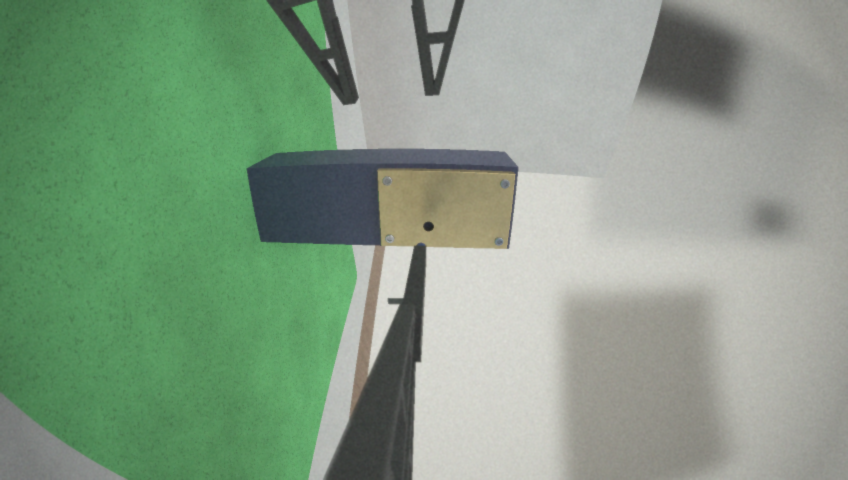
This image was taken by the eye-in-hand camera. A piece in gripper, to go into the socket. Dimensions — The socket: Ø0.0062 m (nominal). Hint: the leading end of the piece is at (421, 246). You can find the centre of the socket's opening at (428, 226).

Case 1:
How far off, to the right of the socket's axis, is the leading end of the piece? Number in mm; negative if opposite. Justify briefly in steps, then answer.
Leading end at (421, 246), socket at (428, 226)
Gap along the axis ≈ 17.9 mm
Pushed straight in, it lands at (422, 231)
Its miss has a component of 5.1 px to the left
Scale that way ≈ 1.76 px/mm
Offset = 5.1 / 1.76 = 2.9 mm
Final answer: -2.9
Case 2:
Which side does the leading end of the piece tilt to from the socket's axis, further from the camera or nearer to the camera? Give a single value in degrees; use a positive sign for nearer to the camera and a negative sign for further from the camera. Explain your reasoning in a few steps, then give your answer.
If it were straight, the piece would be seen about 28° from end-on
It's seen about 28° from end-on
Its back end leans 28 - 28 = 0°
Final answer: 0
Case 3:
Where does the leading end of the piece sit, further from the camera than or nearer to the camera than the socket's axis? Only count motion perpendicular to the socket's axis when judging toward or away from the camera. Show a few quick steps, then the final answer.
Leading end at (421, 246), socket at (428, 226)
Gap along the axis ≈ 17.9 mm
Pushed straight in, it lands at (422, 231)
Its miss has a component of 5.7 px further from the camera
Scale that way ≈ 1.59 px/mm
Offset = 5.7 / 1.59 = 3.6 mm
Final answer: Further
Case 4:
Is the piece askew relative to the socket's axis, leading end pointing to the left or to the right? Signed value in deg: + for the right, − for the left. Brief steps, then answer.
Leading end at (421, 246)
30 mm back along its center line: (417, 278)
If it were straight, that would be at (417, 278)
The difference has a component of 0.0 px to the right
At about 2.25 px/mm, that's 0.0 / 2.25 = 0.0 mm
Its back end leans asin(0.0 / 30) = 0° that way
Final answer: 0
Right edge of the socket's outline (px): (433, 227)
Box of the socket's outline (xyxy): [423, 221, 433, 231]
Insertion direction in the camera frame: [0.05, -0.45, 0.89]
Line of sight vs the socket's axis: 25 degrees
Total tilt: 0 degrees
